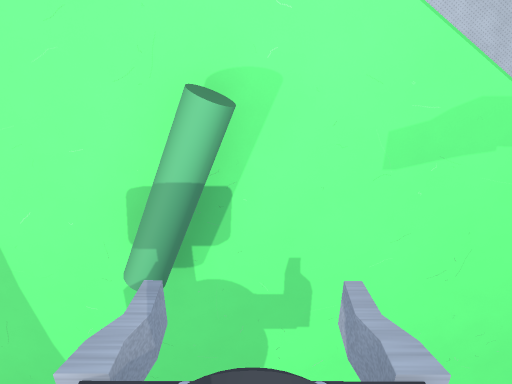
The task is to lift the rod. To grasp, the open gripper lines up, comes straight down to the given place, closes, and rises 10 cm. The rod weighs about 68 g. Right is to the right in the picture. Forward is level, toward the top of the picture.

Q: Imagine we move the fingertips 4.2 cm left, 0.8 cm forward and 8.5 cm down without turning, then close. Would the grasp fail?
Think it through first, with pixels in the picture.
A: Open fingertips: (124, 192) and (240, 192)
Their height above the table: 0.8 cm
Way in: clear.
The fingers overlap it by 1.9 cm from their tips.
Width at the pads: 3.7 cm
Once gripped, the pads press on it head-on.
Weight: about 68 g
Center of mass: (174, 197), 0.0 cm horizontally from the middle of where it's gripped
The pads can hold that.
Answer: No
